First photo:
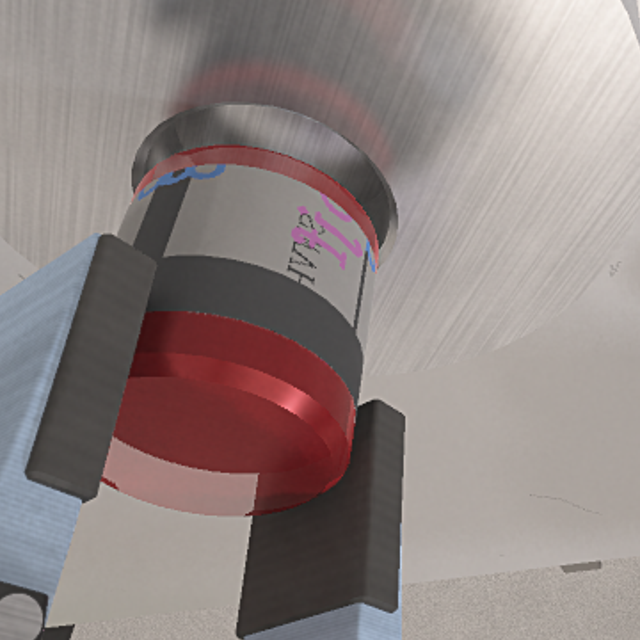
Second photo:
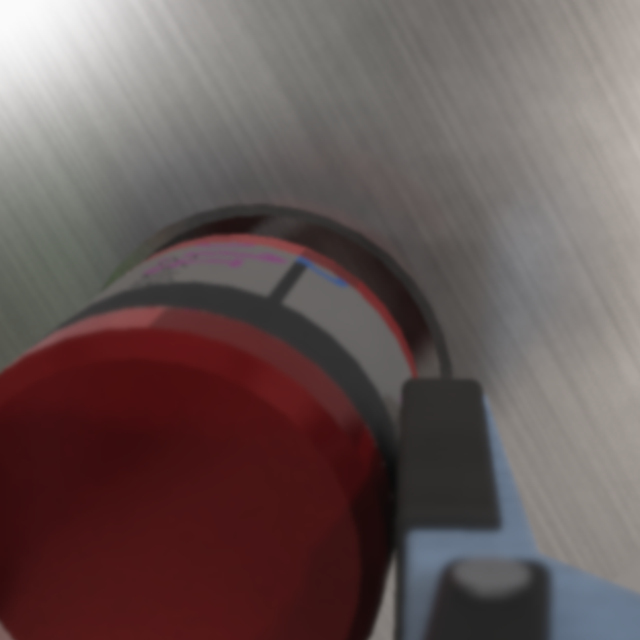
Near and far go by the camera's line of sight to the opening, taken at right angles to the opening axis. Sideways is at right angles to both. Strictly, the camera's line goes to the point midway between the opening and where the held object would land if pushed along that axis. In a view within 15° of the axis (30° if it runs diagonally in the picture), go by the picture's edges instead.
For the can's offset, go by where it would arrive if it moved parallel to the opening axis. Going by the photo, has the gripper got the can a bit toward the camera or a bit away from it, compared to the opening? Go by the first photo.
A bit toward the camera, 1 mm.
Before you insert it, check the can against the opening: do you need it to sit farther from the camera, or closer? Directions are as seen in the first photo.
Farther
